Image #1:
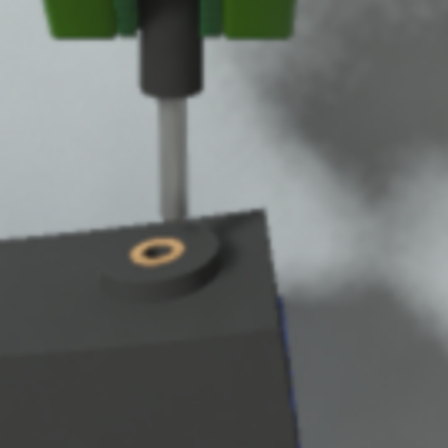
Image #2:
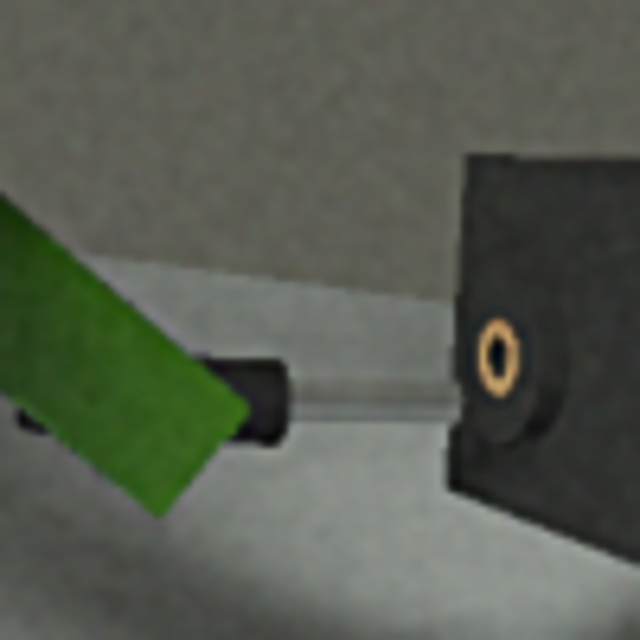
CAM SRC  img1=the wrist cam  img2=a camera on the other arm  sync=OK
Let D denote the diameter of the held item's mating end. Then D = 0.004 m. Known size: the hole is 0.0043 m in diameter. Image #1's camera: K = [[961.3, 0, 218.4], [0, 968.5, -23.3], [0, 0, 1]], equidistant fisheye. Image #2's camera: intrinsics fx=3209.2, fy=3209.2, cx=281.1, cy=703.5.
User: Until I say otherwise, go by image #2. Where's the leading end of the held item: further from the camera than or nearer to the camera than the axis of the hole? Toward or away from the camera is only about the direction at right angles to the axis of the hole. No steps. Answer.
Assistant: further
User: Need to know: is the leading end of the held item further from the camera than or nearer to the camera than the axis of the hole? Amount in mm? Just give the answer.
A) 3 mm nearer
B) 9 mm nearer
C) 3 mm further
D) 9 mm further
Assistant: C
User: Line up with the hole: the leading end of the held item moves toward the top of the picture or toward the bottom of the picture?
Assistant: up
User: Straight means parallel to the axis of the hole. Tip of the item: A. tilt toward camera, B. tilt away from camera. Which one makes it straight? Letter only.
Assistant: B
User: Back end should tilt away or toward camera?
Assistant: toward
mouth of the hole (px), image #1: (157, 251)
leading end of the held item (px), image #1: (173, 217)
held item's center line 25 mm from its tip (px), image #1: (171, 36)
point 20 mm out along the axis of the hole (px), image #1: (130, 107)
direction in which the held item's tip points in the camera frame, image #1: [0.00, 0.98, 0.20]
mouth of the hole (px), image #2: (498, 357)
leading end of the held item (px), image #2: (461, 402)
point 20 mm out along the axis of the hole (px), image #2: (305, 360)
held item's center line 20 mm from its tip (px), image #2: (257, 401)
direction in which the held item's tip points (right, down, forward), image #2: [0.96, -0.02, 0.29]
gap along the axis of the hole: 2 mm
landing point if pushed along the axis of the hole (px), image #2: (482, 402)
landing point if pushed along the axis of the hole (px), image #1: (176, 233)
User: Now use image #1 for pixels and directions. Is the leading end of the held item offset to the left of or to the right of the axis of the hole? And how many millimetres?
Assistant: right, 3 mm
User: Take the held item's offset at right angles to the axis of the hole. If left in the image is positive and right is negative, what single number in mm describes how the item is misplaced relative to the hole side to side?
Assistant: -3 mm
